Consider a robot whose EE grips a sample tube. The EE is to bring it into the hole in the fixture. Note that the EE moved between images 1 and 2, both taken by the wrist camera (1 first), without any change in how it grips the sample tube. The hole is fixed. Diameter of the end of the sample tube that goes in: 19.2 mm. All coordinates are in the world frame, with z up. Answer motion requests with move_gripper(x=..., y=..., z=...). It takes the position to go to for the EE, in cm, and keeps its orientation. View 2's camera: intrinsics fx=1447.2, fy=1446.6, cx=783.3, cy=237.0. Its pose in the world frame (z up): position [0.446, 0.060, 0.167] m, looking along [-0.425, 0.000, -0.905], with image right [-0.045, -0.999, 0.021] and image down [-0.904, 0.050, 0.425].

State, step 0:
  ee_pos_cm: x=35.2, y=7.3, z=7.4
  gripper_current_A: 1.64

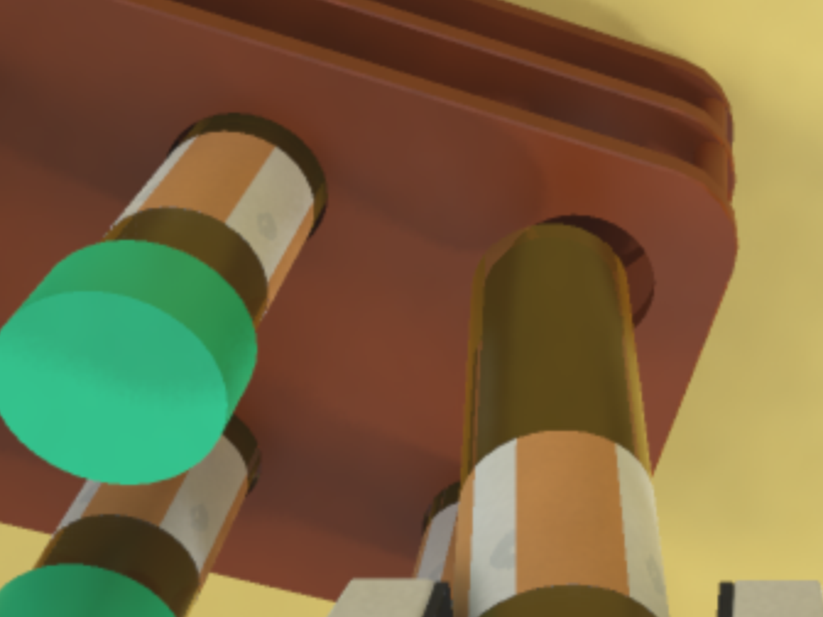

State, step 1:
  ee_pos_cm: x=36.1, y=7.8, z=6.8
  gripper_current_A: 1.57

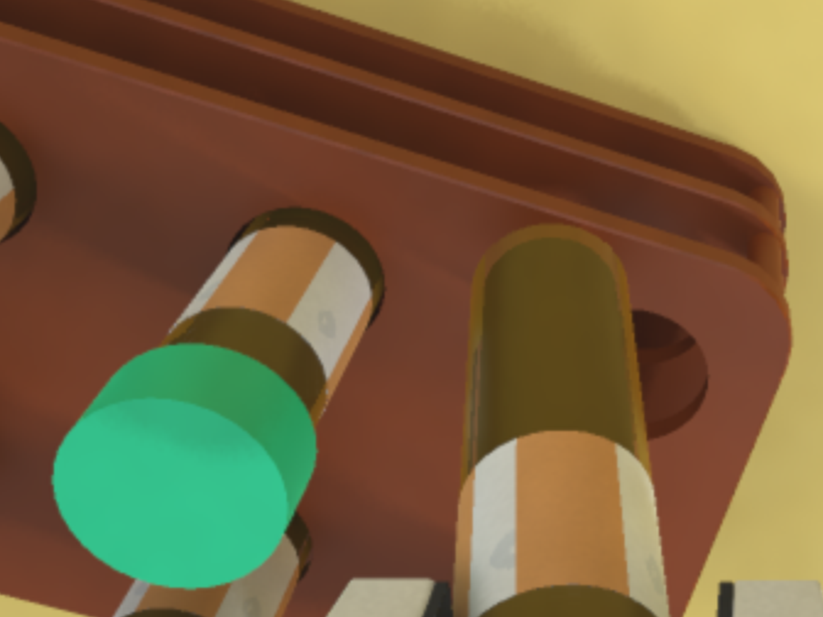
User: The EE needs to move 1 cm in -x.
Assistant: move_gripper(x=35.1, y=7.8, z=6.8)
